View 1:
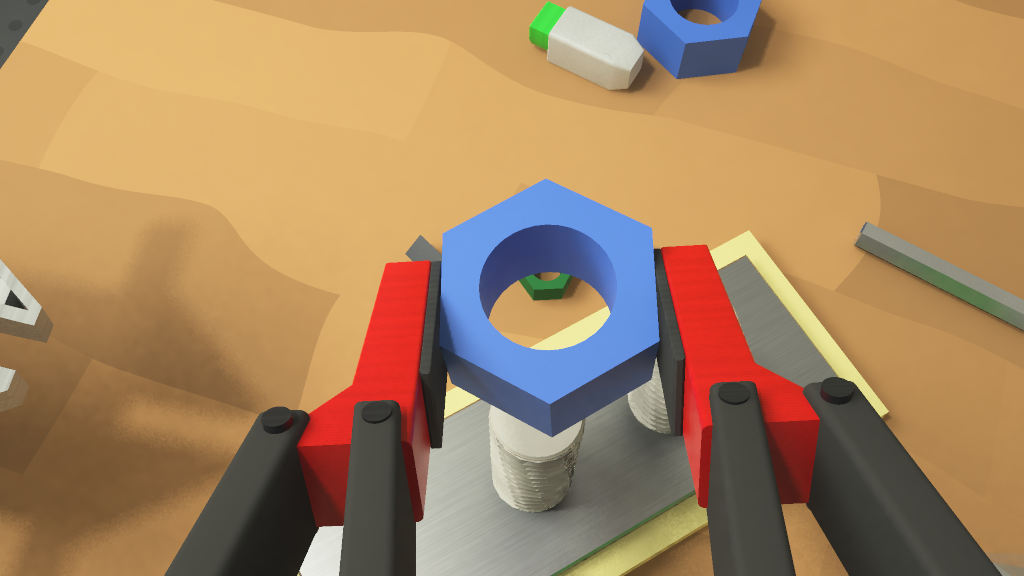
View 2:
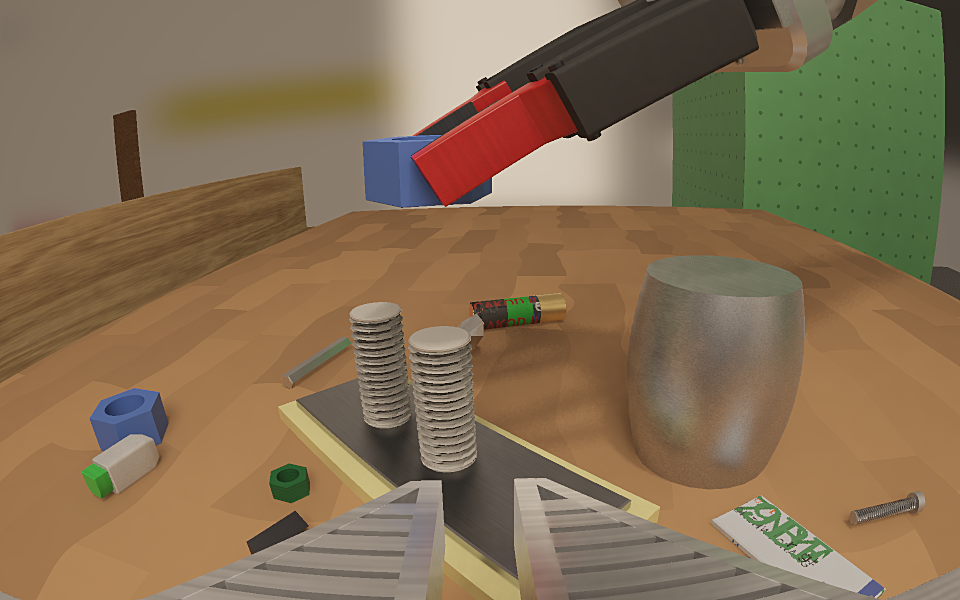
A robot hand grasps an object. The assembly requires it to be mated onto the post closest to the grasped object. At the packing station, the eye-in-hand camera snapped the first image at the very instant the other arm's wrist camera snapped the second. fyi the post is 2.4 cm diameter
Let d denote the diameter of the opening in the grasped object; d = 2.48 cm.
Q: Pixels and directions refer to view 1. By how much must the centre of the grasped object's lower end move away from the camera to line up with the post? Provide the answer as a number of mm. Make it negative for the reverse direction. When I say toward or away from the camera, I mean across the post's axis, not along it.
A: -0.1

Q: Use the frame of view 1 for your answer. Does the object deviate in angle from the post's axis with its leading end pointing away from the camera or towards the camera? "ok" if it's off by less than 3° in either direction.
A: ok

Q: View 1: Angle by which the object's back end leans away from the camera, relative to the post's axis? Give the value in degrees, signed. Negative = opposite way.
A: -1

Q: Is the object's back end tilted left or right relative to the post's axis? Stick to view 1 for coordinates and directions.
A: Left
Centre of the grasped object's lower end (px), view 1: (550, 328)
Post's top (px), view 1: (537, 413)
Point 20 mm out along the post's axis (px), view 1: (540, 384)
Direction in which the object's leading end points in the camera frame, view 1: [0.05, 0.42, 0.91]
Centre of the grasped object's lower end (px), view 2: (429, 196)
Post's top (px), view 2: (439, 336)
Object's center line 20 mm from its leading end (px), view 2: (428, 138)
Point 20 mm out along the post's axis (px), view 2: (435, 284)
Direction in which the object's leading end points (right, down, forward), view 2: [0.01, 0.93, 0.36]
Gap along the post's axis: 51.6 mm
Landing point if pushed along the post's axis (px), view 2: (438, 335)
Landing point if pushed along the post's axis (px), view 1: (541, 413)

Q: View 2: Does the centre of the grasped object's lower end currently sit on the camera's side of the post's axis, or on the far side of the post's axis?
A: Far side

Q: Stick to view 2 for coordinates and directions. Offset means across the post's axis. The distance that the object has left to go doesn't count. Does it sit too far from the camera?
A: Yes.
